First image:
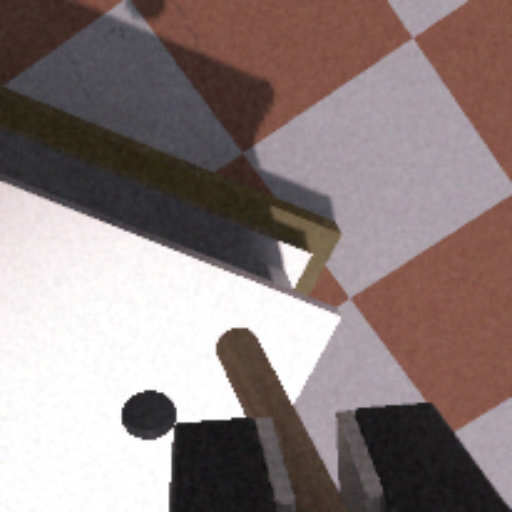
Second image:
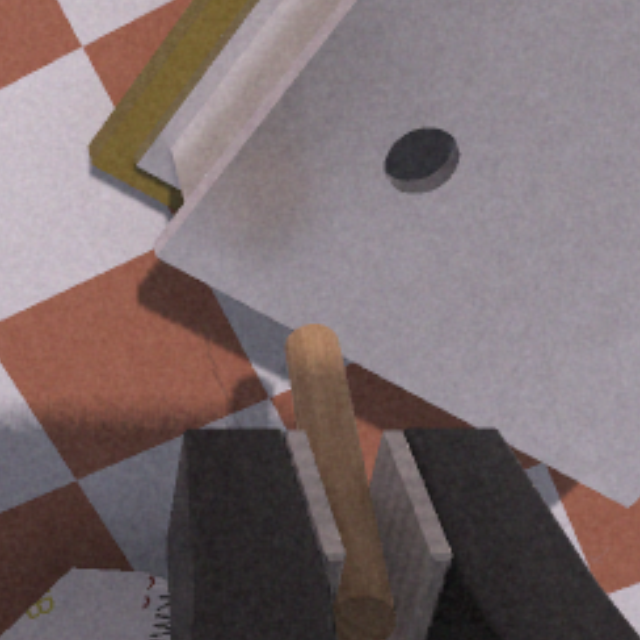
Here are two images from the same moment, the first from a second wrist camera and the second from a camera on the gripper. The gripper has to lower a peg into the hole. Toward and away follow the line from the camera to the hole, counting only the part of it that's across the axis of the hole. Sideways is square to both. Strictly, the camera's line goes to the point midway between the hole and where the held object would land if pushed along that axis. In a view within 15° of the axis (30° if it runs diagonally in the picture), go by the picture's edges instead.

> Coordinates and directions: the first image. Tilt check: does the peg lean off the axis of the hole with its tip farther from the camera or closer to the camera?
closer
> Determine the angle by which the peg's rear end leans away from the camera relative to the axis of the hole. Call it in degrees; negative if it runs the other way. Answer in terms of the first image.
+4
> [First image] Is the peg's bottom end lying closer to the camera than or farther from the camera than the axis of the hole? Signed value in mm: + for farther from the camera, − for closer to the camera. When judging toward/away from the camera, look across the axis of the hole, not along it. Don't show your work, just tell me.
-12.2
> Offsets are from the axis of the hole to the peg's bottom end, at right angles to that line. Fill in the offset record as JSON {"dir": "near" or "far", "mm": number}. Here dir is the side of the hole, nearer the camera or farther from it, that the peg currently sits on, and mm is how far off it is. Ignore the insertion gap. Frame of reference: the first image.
{"dir": "near", "mm": 12.2}
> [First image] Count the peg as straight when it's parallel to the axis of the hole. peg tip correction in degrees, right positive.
5
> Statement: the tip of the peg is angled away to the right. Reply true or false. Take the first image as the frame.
false
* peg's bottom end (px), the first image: (237, 346)
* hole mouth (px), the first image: (148, 415)
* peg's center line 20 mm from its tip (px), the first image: (285, 443)
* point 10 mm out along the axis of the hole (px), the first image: (156, 458)
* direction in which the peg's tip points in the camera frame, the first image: [-0.11, -0.37, 0.92]
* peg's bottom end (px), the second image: (312, 347)
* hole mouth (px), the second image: (421, 161)
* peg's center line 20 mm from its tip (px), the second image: (334, 469)
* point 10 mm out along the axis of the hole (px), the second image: (448, 214)
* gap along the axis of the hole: 10.8 mm
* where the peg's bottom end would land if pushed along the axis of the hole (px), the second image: (291, 285)
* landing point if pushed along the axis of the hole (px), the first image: (224, 305)
